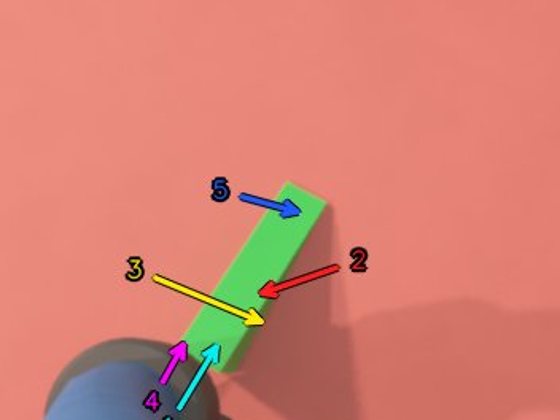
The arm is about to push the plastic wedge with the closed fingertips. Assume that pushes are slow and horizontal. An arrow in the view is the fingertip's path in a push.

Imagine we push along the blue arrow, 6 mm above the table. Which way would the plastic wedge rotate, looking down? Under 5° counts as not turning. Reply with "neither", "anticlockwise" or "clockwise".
clockwise
